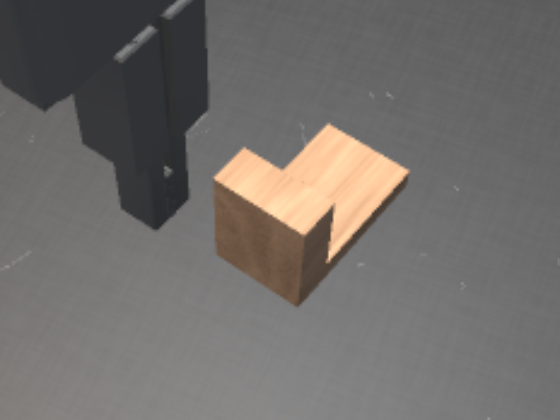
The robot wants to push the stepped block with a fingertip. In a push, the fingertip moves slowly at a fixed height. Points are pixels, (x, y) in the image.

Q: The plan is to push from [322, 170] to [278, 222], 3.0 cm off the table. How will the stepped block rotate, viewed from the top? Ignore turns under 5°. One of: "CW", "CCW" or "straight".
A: straight
